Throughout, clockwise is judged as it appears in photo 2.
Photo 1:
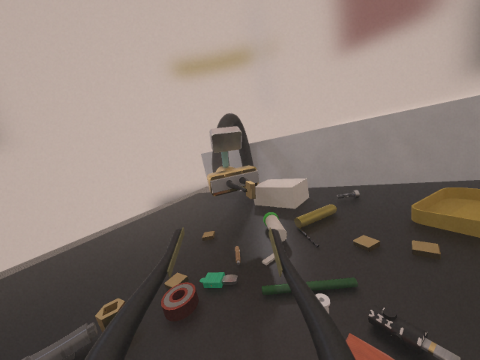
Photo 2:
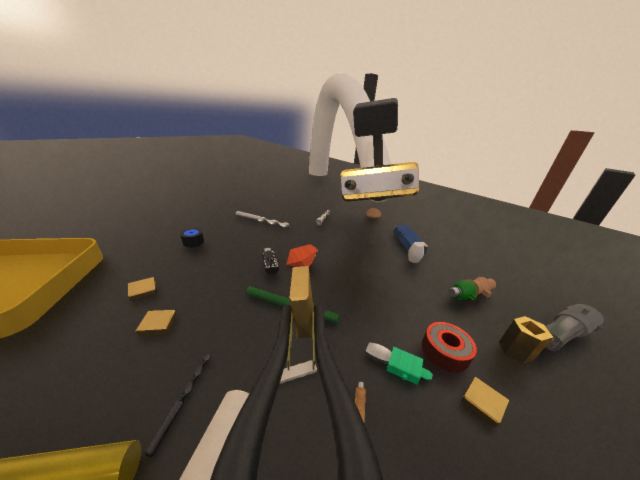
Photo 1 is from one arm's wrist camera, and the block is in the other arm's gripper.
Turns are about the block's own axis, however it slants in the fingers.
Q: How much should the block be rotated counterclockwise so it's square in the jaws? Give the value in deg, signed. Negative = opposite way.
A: -7
